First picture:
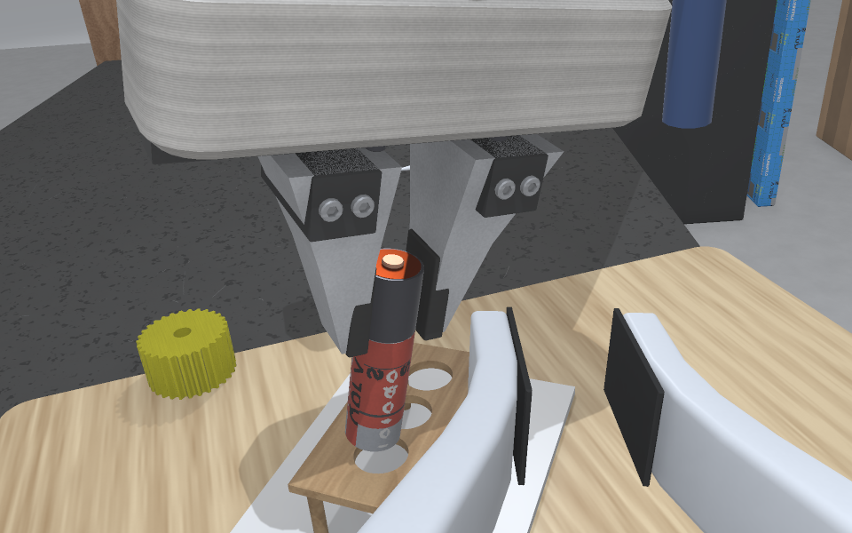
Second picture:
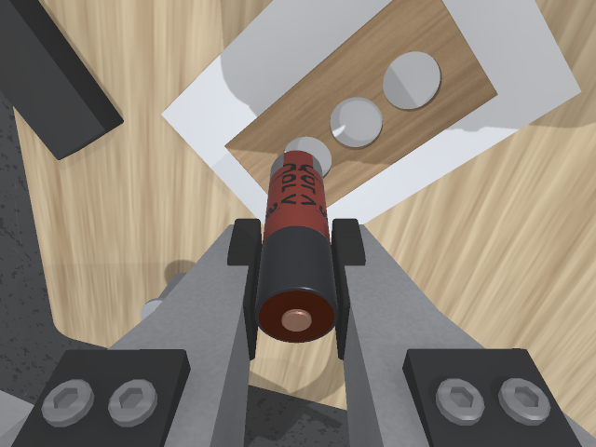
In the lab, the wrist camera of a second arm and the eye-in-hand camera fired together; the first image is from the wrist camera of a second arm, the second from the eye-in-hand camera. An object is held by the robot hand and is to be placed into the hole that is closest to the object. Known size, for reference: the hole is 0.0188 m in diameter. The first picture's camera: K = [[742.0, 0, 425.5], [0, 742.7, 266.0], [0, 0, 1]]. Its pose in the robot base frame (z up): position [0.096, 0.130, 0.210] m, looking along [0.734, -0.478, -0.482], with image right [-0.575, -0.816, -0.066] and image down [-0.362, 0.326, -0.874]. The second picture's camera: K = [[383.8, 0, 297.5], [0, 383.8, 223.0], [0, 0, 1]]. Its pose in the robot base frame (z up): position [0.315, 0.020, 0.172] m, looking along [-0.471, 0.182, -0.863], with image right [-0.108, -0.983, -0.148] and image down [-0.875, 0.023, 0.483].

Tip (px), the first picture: x=372, y=432
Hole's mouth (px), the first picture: x=381, y=453
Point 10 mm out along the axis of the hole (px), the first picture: x=378, y=430
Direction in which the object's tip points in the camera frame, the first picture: [-0.12, 0.85, 0.51]
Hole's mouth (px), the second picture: x=306, y=161
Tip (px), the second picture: x=296, y=173
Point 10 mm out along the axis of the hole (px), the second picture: x=303, y=170
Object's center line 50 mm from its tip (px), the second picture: x=296, y=270
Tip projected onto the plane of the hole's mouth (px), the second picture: x=300, y=162
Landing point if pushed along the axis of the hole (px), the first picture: x=376, y=457
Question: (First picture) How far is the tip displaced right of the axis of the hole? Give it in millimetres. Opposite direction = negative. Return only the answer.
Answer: -1.9
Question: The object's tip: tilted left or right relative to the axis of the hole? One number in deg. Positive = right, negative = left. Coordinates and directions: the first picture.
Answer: -11
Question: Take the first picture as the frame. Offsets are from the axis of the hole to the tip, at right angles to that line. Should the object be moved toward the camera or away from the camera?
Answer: away from the camera
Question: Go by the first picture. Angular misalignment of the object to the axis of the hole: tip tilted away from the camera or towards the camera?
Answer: Away
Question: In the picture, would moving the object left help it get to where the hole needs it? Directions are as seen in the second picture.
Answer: No
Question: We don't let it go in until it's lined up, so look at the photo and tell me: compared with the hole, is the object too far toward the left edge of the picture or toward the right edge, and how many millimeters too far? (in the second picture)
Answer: Toward the left edge, 1.9 mm
